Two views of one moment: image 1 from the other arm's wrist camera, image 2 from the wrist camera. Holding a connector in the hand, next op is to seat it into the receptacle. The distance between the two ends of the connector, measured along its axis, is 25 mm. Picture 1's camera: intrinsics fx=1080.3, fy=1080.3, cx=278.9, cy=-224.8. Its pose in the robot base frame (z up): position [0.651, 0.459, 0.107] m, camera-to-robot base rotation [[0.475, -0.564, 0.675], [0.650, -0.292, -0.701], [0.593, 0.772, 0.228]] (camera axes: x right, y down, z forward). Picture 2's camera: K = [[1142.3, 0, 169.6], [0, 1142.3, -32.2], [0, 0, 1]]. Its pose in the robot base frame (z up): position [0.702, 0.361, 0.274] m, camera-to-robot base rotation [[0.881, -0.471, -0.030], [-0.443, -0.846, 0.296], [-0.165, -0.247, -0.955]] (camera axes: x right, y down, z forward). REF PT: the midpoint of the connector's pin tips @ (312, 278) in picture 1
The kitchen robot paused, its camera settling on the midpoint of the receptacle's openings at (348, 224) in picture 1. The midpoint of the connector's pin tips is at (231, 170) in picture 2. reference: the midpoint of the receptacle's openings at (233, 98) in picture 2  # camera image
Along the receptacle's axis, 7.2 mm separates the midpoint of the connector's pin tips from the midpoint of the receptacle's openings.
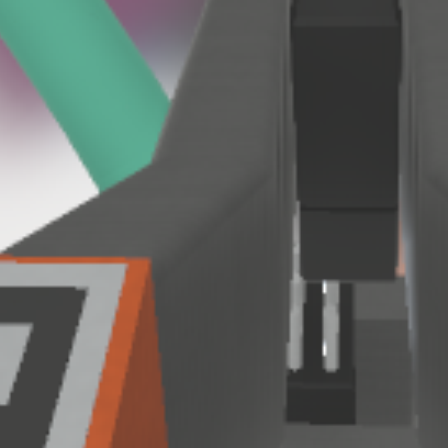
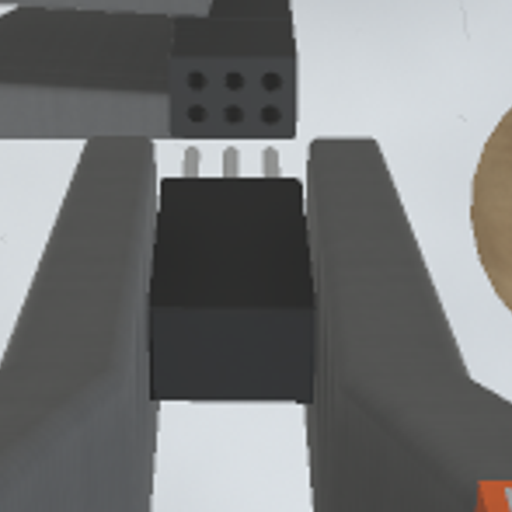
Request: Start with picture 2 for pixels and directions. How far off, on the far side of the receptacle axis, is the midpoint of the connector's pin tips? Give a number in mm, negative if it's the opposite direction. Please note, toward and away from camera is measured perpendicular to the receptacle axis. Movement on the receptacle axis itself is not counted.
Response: 3.5

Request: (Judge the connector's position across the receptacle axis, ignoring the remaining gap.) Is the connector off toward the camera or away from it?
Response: away

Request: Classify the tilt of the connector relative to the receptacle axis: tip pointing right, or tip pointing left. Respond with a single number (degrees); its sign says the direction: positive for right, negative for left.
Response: 0

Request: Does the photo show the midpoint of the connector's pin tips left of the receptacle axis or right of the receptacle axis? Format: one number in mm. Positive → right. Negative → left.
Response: -0.2
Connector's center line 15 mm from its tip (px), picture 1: (315, 378)
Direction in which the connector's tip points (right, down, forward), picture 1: [-0.04, -0.89, -0.45]
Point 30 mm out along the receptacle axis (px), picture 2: (234, 295)
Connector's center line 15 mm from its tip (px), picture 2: (231, 270)
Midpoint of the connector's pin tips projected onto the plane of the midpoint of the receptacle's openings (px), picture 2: (231, 131)
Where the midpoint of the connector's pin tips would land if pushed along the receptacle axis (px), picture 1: (310, 225)
